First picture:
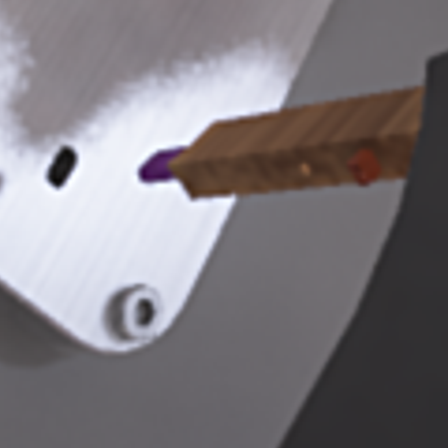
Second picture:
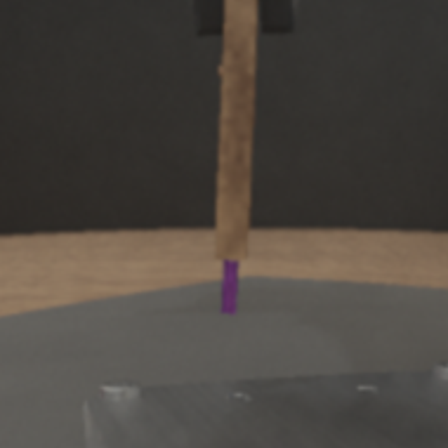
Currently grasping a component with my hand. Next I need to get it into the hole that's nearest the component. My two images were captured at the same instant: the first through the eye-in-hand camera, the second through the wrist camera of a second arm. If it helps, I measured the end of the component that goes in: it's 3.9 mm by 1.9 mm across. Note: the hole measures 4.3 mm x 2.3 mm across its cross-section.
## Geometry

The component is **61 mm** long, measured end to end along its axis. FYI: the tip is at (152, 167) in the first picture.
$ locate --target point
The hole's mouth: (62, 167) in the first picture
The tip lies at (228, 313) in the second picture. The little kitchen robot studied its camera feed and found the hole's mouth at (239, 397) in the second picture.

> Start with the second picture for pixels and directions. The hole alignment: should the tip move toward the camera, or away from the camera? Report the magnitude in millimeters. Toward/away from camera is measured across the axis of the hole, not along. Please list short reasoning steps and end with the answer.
The second picture: tip at (228, 313), hole at (239, 397)
The first picture: tip at (152, 167), hole at (62, 167)
Let g be the gap along the axis, d the offset away from the second picture's camera, and s the offset to the right in the second picture
s ≈ -1.1 mm
In the second picture it looks 10.9 mm out along the axis: 0.98 g + 0.21 d = 10.9
In the first picture it looks 7.5 mm out along the axis: 0.61 g - 0.65 d - 0.46 s = 7.5
Solving: g = 11.2 mm, d = -0.3 mm
So: away, 0.3 mm
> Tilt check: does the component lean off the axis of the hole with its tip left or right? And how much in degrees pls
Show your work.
Tip at (228, 313)
30 mm back along its center line: (238, 82)
If it were straight, that would be at (220, 80)
The difference has a component of 18.1 px right
At about 8.03 px/mm, that's 18.1 / 8.03 = 2.3 mm
Its rear end leans asin(2.3 / 30) = 4° that way, so its tip points left
So: left, 4°
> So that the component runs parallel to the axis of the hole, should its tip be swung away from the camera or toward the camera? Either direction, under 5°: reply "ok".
ok
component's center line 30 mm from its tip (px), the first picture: (404, 132)
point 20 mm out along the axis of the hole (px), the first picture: (215, 152)
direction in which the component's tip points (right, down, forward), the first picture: [-0.76, 0.12, 0.64]
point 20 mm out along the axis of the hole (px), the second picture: (235, 245)
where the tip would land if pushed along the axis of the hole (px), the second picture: (231, 398)
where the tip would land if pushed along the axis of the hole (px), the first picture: (70, 174)
